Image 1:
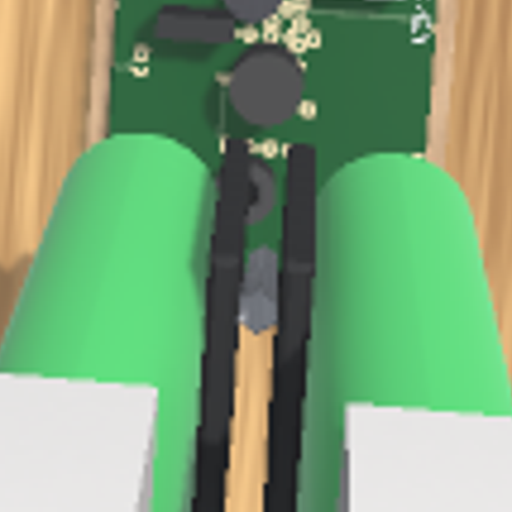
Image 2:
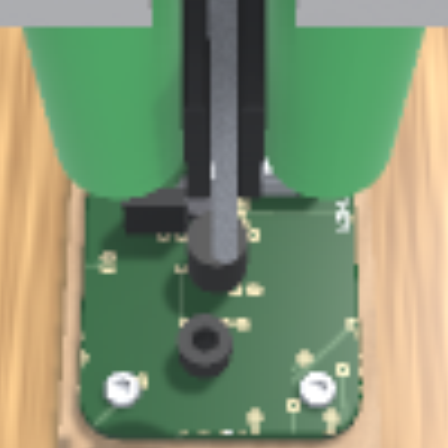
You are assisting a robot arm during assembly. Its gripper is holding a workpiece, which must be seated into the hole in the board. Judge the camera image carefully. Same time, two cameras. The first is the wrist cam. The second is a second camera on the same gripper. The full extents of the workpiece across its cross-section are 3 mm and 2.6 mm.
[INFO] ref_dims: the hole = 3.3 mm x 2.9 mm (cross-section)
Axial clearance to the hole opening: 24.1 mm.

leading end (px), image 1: (263, 262)
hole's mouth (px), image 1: (244, 194)
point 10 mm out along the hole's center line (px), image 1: (241, 218)
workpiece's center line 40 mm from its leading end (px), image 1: (257, 308)
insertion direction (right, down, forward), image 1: [0.05, -0.05, 1.00]
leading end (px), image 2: (225, 253)
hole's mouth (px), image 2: (204, 339)
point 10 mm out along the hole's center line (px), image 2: (203, 305)
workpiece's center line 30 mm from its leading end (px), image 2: (224, 56)
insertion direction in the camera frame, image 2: [0.00, 0.45, 0.89]
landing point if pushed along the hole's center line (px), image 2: (225, 340)
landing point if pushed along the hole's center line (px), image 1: (268, 198)
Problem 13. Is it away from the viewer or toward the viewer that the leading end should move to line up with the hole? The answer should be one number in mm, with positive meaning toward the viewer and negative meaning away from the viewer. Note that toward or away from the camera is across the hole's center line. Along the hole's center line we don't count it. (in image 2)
-0.2
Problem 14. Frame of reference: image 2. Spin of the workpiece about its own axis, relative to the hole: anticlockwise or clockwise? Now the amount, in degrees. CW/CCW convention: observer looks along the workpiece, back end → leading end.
Unclear from this view: probably between 17 degrees clockwise and 23 degrees anticlockwise. I'd look again from closer, or from another side.
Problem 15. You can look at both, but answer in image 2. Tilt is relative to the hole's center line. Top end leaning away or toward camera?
away
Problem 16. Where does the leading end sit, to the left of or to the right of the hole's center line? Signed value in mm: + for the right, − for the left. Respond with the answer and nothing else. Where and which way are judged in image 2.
2.5
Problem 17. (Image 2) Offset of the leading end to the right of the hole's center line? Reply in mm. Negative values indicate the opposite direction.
2.5
